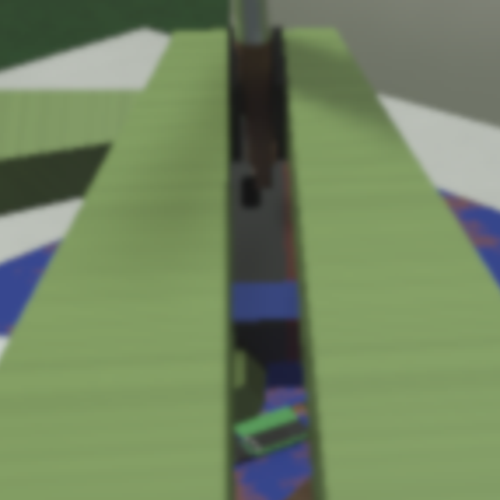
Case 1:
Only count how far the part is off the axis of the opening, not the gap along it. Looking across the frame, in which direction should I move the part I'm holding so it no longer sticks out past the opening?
To the left.

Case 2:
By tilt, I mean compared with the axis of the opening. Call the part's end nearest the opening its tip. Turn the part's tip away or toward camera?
toward
